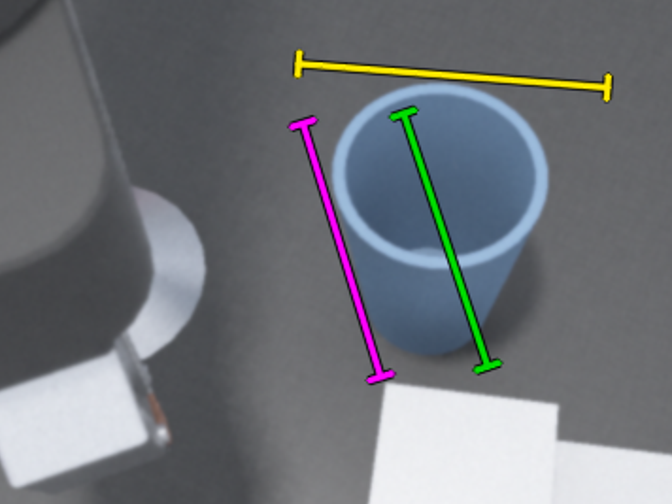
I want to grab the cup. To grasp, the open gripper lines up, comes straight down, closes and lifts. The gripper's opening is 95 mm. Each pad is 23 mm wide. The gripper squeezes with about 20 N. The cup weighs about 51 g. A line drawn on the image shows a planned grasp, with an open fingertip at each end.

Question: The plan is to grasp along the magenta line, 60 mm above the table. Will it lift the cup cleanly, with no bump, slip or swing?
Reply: No
